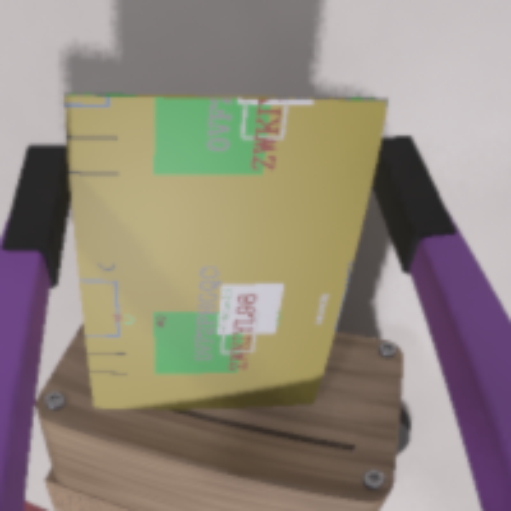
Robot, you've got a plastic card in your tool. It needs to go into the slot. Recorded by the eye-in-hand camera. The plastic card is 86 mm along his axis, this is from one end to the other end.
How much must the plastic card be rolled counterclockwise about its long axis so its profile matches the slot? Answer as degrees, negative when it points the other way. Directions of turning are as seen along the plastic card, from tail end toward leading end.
-18.8
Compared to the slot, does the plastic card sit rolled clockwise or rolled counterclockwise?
counterclockwise
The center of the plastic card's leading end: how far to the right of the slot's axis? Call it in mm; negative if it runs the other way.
-10.4
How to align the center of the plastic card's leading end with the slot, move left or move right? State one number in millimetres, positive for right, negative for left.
+10.4
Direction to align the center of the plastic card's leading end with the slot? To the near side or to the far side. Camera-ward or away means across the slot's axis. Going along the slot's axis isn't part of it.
near side
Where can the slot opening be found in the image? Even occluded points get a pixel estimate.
(245, 426)
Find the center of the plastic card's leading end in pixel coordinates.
(205, 408)
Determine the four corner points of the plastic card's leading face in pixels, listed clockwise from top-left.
(100, 405), (308, 402), (308, 405), (99, 408)
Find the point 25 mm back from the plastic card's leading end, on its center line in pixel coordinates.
(210, 345)
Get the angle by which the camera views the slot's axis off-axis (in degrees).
33.2 degrees
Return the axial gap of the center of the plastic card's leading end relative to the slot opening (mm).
4.4 mm
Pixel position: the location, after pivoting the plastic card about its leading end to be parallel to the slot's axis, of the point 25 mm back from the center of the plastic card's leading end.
(210, 345)
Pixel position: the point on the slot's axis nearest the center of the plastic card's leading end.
(247, 417)
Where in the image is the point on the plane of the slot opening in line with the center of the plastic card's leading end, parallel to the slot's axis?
(204, 417)
